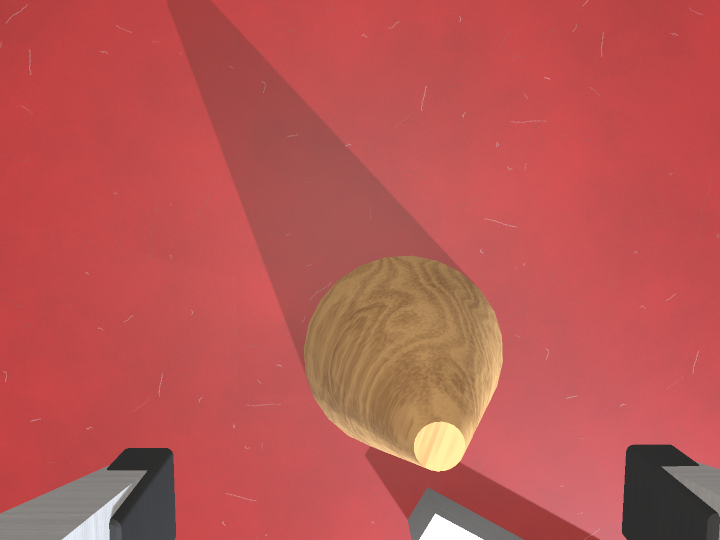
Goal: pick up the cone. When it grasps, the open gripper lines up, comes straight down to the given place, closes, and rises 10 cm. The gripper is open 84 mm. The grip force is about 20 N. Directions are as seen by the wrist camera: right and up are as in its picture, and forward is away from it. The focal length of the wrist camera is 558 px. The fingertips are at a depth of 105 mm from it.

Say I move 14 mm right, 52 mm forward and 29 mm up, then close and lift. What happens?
The fingers miss it, and close on air.
